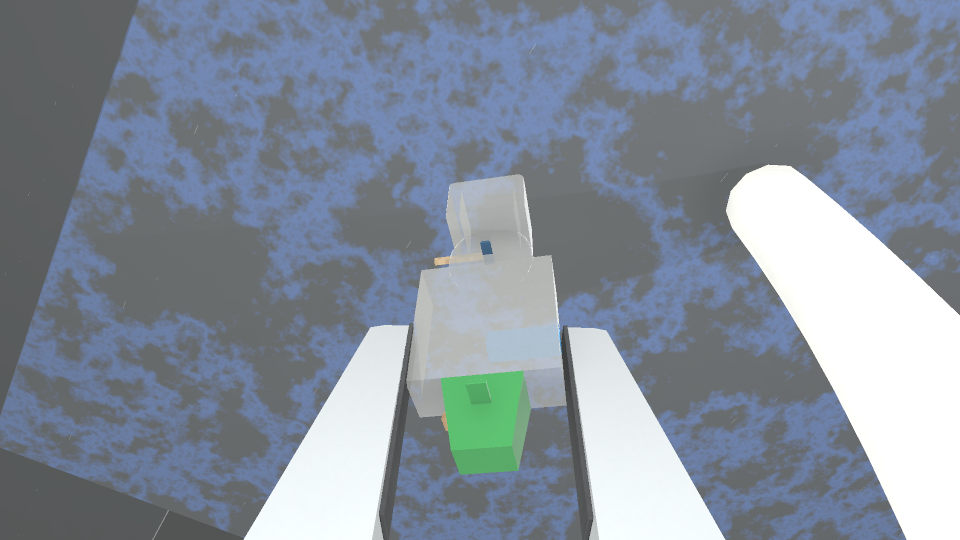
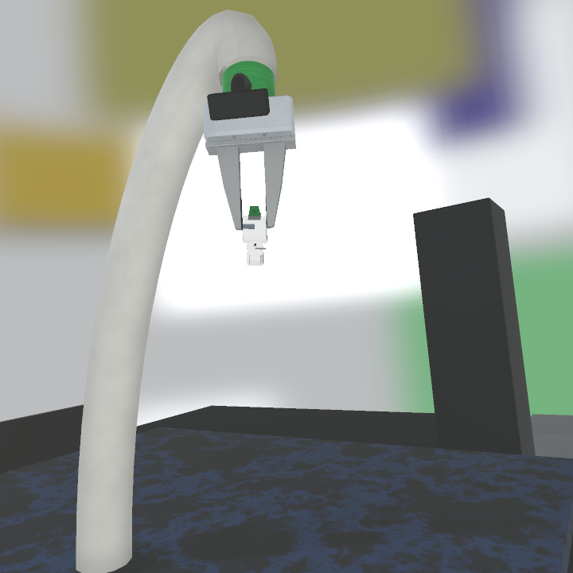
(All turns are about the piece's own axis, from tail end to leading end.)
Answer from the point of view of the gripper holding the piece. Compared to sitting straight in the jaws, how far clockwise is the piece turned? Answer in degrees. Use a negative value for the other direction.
-10
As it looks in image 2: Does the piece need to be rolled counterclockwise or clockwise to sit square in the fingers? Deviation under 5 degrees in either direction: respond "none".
counterclockwise
